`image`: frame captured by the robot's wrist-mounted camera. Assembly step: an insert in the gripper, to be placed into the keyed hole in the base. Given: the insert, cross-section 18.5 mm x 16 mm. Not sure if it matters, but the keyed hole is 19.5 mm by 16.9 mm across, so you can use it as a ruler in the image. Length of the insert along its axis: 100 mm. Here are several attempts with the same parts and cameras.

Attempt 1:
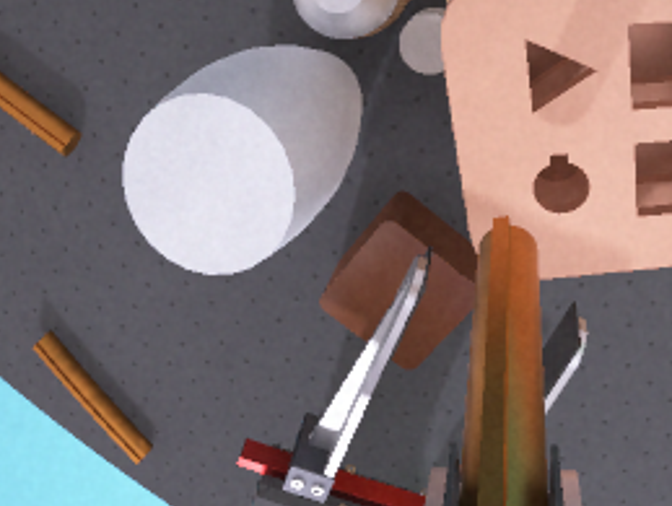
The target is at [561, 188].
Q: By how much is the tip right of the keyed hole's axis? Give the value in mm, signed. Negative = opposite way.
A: -16.6
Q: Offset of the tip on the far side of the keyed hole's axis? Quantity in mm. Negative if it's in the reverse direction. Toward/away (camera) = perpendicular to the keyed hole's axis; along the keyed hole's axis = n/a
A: 4.1
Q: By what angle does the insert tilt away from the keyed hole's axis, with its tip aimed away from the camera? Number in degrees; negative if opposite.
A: 0.0

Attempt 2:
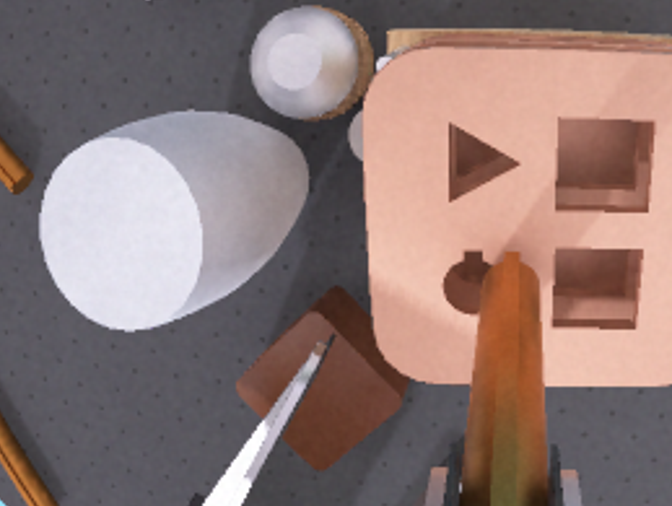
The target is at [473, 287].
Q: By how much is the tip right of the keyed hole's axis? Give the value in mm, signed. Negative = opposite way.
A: 10.5
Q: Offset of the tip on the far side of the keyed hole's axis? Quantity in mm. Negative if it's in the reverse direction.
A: -1.3
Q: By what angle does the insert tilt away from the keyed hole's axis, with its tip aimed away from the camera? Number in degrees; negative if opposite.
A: -2.8

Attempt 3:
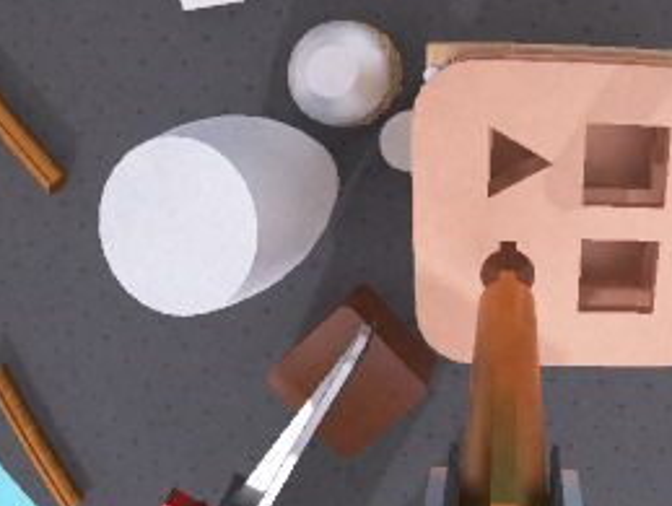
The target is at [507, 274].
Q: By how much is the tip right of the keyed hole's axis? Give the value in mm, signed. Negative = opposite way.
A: 0.0
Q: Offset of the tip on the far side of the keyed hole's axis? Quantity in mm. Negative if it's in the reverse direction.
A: 0.0
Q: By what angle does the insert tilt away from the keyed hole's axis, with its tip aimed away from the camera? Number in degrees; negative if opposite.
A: 0.0

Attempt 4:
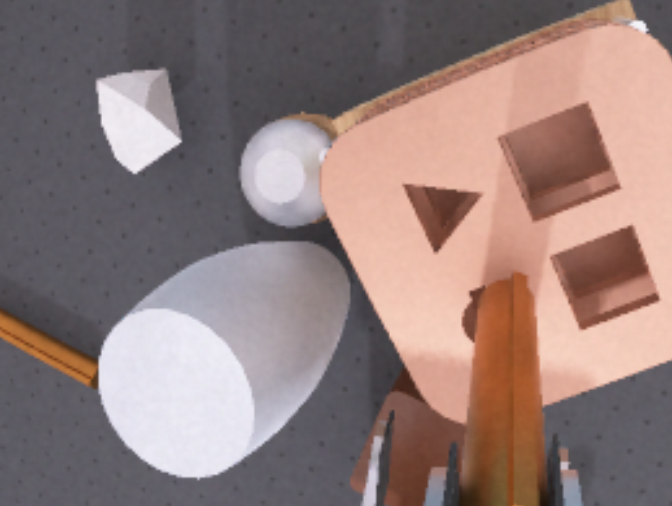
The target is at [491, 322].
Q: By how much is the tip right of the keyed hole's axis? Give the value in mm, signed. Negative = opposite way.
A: 4.1
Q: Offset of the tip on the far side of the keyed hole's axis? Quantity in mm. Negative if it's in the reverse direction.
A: -5.3
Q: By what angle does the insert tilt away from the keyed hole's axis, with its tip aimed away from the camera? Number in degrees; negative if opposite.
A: 0.0

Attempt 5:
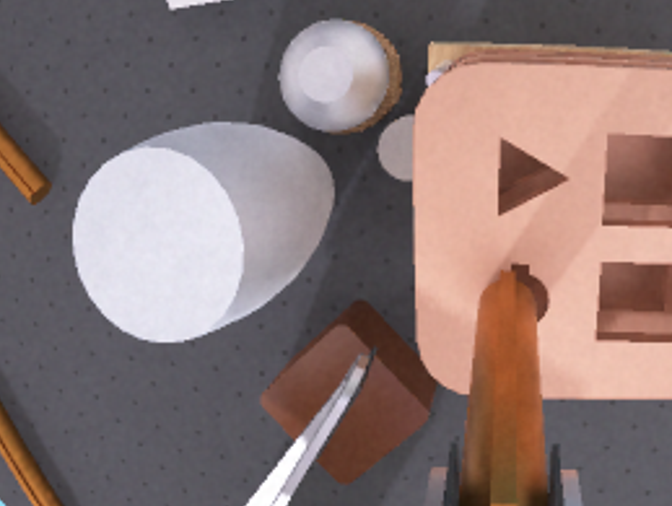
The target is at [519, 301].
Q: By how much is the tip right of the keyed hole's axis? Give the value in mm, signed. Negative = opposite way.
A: -3.4
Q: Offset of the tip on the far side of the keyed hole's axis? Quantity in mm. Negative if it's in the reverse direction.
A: 1.2
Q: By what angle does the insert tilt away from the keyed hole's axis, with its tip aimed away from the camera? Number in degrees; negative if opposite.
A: 0.0

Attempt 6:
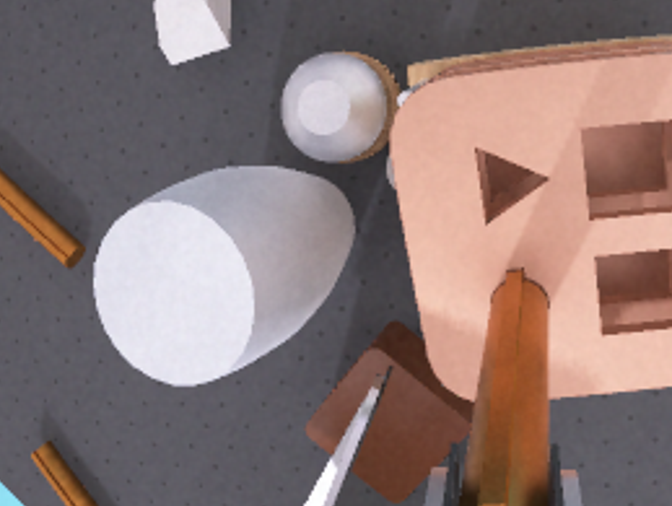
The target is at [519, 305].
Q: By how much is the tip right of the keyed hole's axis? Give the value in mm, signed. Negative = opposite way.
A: 0.0
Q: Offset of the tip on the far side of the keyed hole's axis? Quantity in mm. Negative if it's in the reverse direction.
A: -0.3
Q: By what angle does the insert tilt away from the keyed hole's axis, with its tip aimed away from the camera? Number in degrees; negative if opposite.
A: 0.0

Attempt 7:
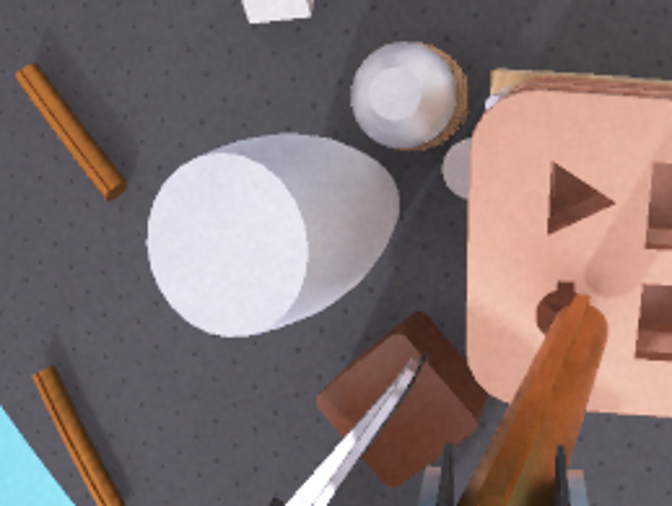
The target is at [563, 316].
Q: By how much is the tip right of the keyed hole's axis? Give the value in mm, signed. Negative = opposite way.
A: 5.2
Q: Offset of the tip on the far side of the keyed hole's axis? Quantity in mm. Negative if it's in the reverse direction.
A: -1.0
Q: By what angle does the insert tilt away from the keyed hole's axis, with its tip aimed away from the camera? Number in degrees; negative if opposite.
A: 2.1

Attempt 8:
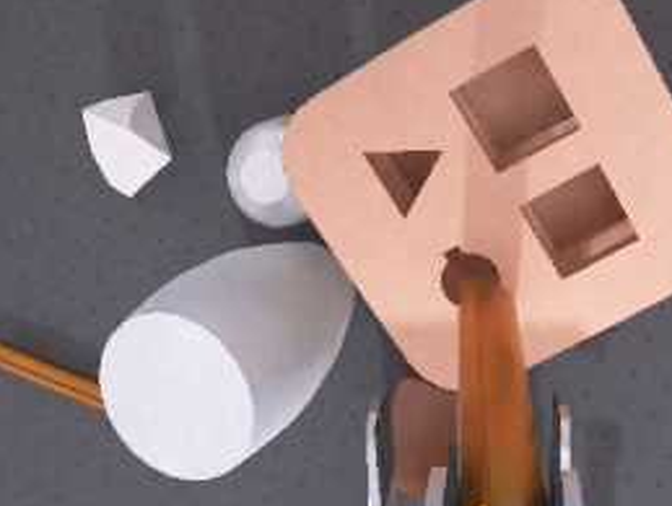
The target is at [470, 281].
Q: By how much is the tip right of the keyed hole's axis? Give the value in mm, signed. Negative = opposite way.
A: 5.4
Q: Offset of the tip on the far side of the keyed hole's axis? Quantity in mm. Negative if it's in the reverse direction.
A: 7.0
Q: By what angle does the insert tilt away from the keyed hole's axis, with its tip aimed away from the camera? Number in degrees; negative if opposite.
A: 0.8
